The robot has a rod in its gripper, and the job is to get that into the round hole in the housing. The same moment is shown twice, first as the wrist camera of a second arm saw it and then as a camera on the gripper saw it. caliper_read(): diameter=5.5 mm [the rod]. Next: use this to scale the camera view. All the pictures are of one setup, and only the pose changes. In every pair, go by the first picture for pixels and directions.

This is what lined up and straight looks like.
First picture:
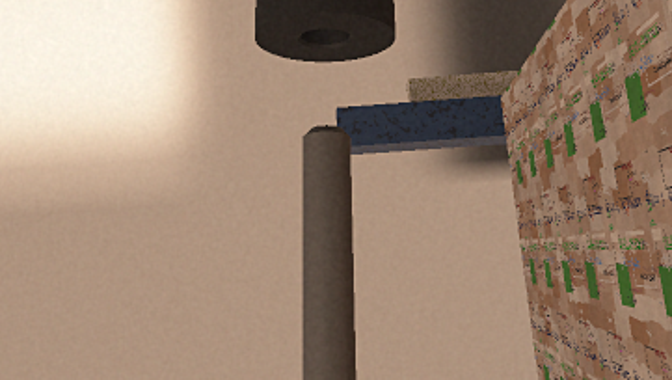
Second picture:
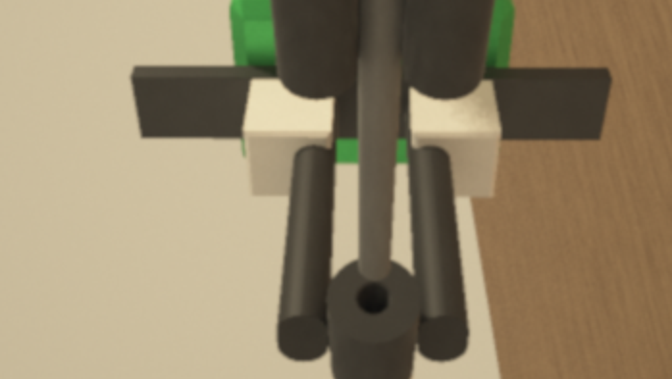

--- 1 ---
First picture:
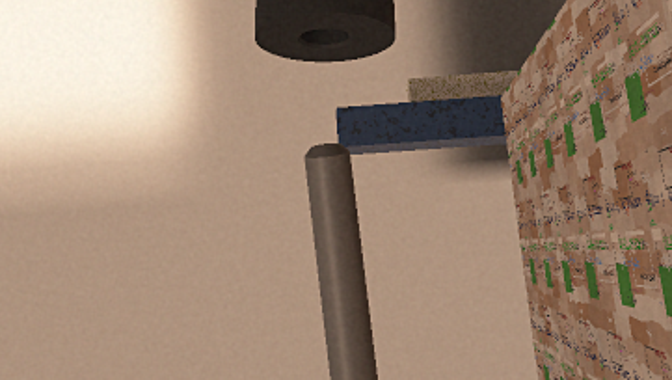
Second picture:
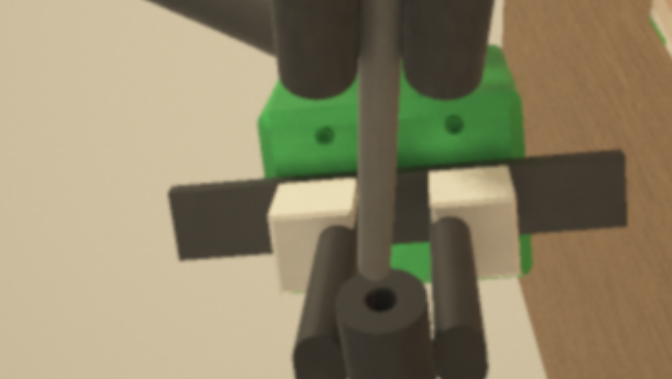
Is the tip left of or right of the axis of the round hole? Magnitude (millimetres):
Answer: 0.0 mm
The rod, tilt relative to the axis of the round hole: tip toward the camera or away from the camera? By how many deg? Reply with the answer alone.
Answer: 21° toward
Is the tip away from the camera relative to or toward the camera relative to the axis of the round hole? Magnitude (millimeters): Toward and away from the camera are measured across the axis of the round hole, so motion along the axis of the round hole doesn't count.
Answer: 5.0 mm away
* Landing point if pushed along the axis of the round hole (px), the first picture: (324, 53)

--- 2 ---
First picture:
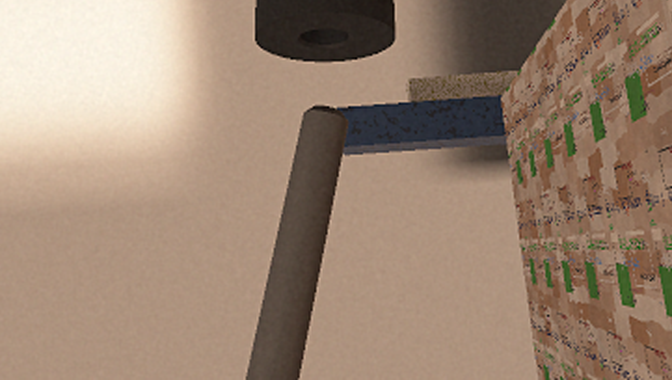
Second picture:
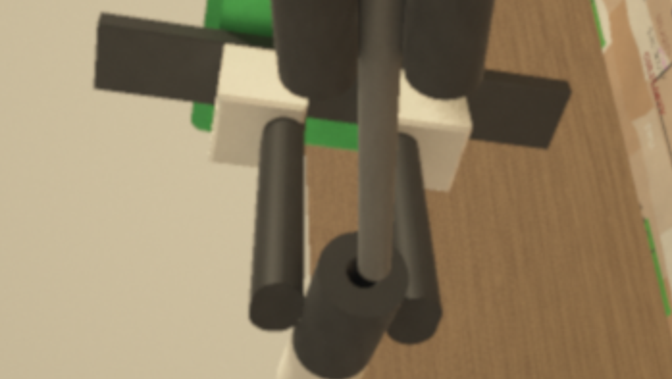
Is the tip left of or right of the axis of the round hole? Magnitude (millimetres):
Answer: 0.2 mm right
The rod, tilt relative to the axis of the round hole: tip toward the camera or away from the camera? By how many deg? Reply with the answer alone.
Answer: 0°
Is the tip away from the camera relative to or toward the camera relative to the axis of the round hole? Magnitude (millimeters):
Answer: 3.3 mm away
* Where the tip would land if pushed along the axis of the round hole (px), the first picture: (326, 48)

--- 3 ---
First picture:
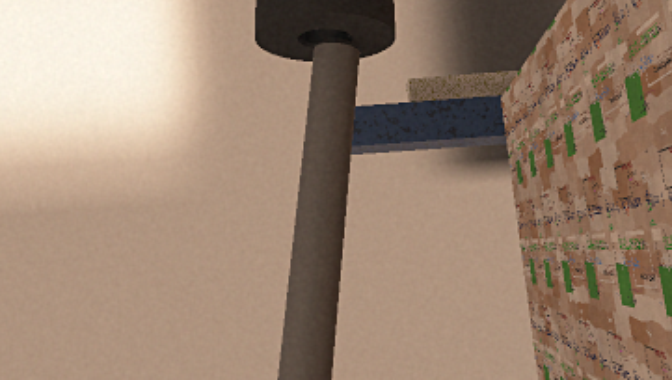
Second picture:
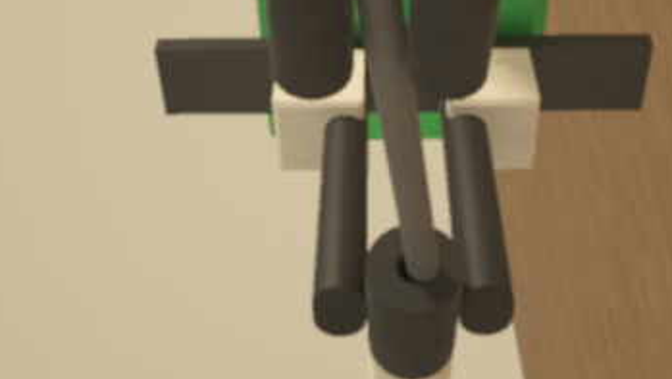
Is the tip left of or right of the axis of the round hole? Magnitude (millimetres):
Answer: 1.5 mm right
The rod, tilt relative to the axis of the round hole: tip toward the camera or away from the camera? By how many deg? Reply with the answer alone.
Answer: 0°
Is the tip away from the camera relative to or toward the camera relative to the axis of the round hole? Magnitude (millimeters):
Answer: 0.6 mm away
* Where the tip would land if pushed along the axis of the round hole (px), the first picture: (337, 40)

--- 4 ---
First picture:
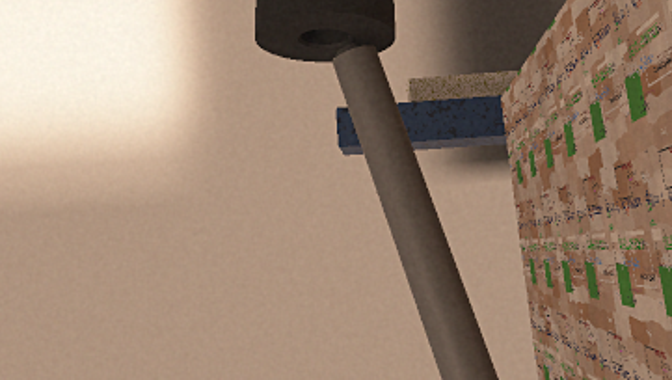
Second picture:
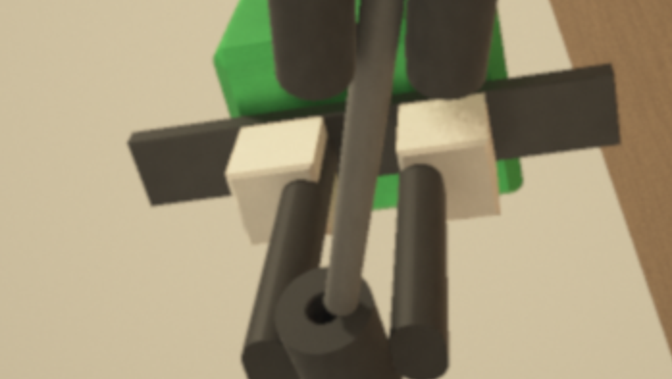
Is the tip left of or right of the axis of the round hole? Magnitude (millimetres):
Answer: 3.1 mm right
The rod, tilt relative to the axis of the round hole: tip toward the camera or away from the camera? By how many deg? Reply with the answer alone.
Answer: 1° toward
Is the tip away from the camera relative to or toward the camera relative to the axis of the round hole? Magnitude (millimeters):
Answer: 0.5 mm away
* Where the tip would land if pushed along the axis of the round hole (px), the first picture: (351, 39)

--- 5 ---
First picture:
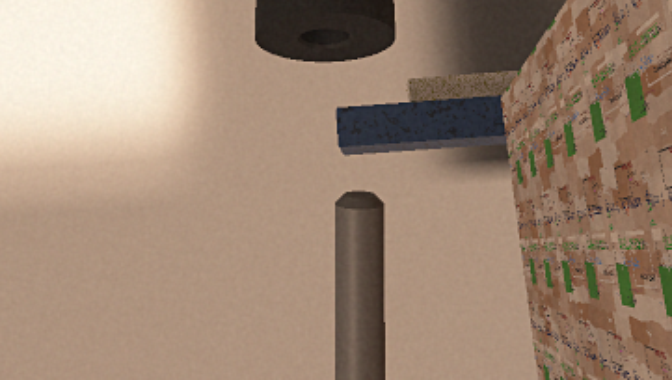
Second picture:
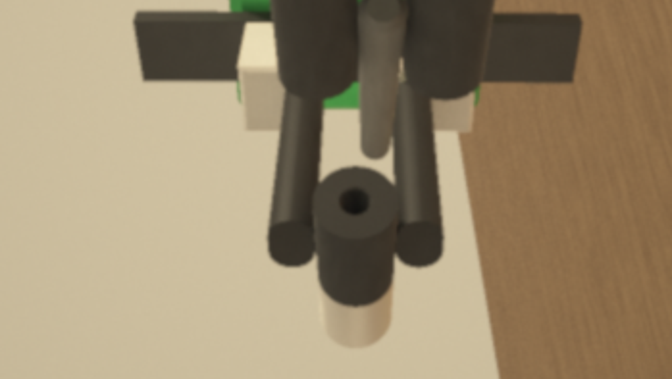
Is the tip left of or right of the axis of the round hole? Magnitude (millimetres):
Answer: 3.6 mm right
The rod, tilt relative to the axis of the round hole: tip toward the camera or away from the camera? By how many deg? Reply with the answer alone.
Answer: 24° toward
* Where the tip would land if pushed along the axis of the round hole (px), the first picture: (355, 38)
